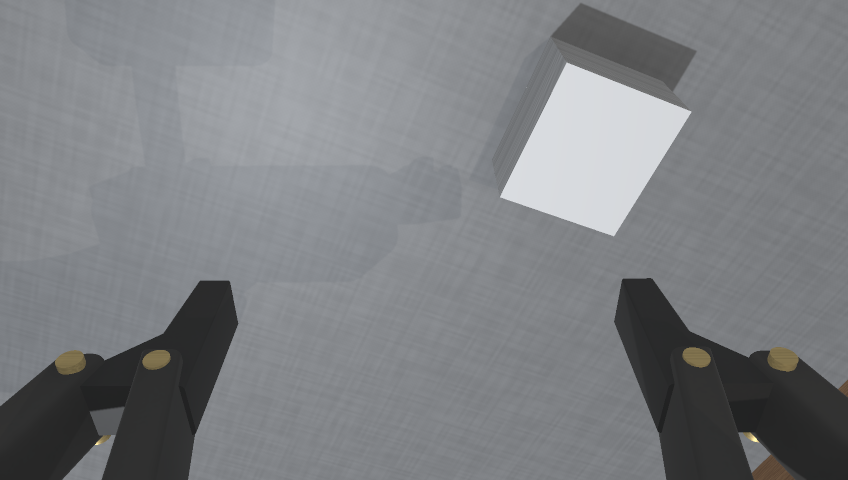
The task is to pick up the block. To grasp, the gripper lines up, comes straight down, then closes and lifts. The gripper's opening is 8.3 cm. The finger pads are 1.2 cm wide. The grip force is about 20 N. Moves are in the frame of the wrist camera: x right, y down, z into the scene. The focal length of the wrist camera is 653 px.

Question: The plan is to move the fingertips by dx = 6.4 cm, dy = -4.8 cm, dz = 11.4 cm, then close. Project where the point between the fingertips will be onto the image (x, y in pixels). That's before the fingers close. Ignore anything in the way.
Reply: [589, 151]

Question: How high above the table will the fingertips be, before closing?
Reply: 2.9 cm

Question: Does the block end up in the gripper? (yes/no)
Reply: yes
